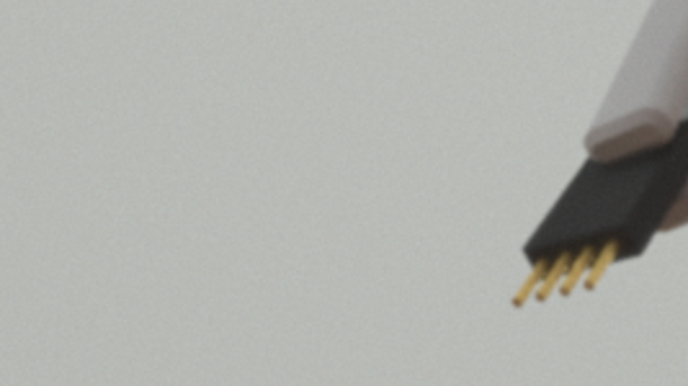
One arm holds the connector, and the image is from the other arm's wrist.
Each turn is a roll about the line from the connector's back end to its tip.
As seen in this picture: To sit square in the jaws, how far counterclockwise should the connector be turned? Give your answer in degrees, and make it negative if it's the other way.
5
